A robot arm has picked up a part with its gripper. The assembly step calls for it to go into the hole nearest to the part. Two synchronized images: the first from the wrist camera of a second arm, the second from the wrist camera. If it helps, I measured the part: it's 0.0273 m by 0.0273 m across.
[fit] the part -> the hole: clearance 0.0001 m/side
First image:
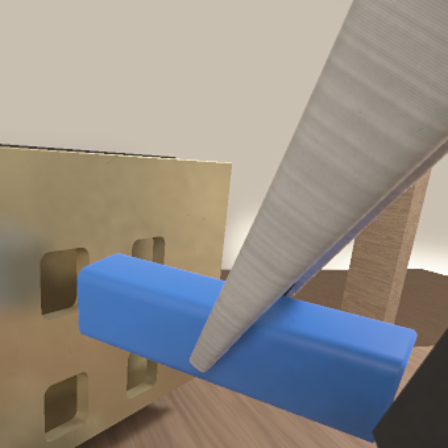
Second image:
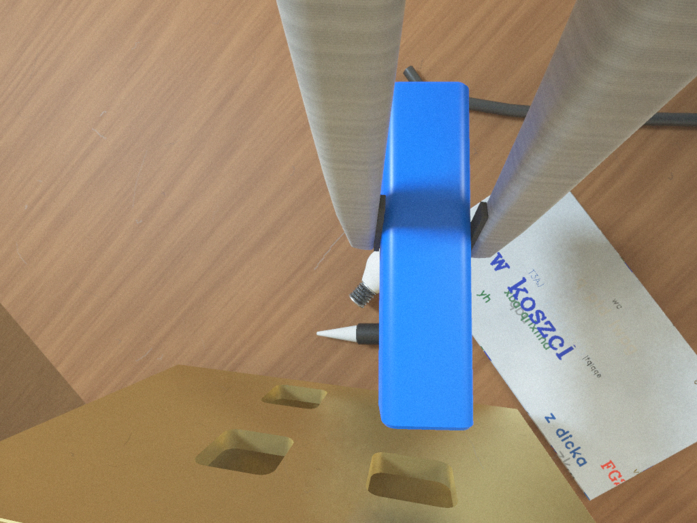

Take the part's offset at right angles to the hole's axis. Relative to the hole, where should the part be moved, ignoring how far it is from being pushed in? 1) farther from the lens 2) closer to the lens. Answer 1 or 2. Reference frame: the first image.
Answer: 1
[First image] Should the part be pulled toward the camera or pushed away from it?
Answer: pushed
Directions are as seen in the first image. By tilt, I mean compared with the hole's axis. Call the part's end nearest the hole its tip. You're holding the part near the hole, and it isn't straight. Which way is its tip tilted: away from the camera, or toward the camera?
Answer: toward
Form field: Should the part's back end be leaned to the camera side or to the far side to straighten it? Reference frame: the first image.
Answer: The back end should be leaned 5.6° to the camera side.
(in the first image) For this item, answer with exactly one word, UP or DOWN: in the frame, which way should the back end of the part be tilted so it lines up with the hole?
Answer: UP
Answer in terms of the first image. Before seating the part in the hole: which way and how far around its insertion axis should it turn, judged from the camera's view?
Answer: clockwise 7.8°
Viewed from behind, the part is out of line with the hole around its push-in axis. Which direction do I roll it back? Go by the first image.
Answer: Clockwise
